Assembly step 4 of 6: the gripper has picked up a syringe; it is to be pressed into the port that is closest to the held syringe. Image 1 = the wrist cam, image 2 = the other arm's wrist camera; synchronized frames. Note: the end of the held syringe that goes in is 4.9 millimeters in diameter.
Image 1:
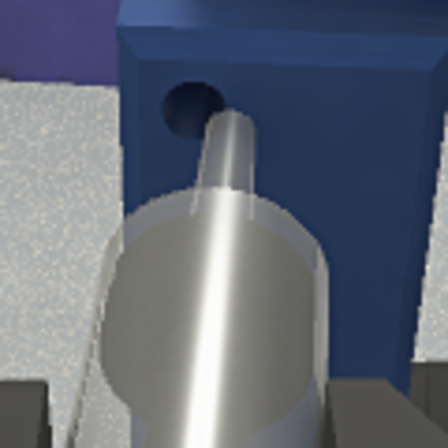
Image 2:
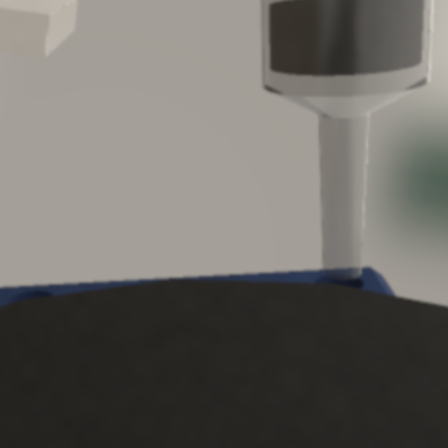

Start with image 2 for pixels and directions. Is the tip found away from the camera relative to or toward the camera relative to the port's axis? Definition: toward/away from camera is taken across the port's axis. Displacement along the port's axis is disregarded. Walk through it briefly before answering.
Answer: Image 2: tip at [341, 272], port at [339, 283]
Image 1: tip at [231, 132], port at [195, 111]
Let g be the gap along the axis, d the offset away from image 2's camera, and s the offset to the right in image 2
s ≈ 0.3 mm
In image 2 it looks 1.1 mm out along the axis: 0.93 g + 0.37 d = 1.1
In image 1 it looks 3.0 mm across the axis (right is positive): -1.0 d + 0.07 s = 3.0
Solving: g = 2.4 mm, d = -3.0 mm
Final answer: toward

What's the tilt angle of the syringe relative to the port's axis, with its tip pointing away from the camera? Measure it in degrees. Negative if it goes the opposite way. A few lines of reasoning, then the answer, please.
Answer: If it were straight, the syringe would be seen about 69° from end-on
It's seen about 69° from end-on
Its tail end leans 69 - 69 = 0°
Final answer: 0
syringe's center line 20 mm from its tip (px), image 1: [213, 287]
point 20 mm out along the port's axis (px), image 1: [173, 261]
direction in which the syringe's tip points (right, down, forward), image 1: [0.08, -0.71, 0.70]
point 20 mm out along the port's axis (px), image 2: [341, 98]
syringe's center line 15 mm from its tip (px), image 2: [343, 131]
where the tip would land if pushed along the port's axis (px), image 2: [341, 293]
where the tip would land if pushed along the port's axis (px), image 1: [232, 116]
